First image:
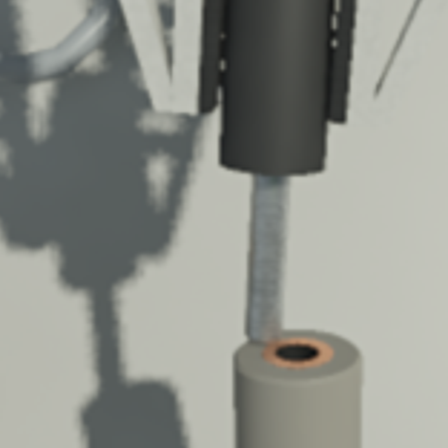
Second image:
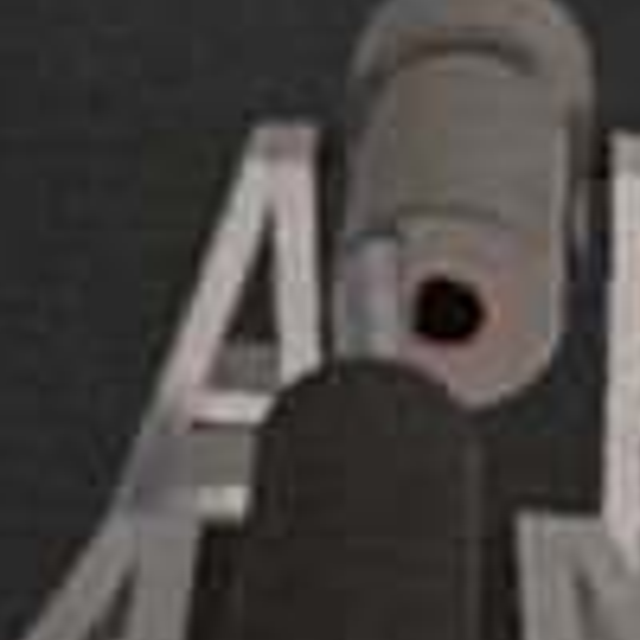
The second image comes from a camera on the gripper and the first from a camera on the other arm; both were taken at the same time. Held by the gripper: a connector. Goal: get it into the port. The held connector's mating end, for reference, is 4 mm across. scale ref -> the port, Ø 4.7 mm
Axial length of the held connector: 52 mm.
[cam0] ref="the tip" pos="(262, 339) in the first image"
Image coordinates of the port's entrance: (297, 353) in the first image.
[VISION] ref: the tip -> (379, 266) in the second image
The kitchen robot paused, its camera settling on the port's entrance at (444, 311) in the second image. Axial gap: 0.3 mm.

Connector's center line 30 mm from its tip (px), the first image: (278, 44)
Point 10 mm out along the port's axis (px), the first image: (297, 256)
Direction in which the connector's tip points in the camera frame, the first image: [-0.06, 0.99, 0.16]
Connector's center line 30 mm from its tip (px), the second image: (354, 622)
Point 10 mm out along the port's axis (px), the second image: (431, 421)
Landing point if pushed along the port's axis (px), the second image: (380, 263)
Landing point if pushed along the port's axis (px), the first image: (262, 341)
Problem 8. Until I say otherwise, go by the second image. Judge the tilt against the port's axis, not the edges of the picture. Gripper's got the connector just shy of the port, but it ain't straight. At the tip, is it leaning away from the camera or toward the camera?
Away
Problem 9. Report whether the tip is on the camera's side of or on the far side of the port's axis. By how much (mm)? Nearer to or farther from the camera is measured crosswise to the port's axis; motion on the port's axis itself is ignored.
Camera's side, 2.4 mm
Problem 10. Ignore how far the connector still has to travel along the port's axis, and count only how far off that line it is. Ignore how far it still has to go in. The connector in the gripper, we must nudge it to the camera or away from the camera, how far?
Away from the camera, 2.4 mm.
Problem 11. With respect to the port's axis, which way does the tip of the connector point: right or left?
Left
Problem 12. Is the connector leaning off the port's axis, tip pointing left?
Yes
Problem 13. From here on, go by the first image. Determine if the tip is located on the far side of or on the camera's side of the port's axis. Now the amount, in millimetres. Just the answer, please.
Far side, 3.0 mm
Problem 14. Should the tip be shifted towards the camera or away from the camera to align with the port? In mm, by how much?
Towards, 3.0 mm
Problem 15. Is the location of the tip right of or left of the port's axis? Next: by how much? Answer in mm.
Left, 3.5 mm
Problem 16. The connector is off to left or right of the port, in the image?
Left
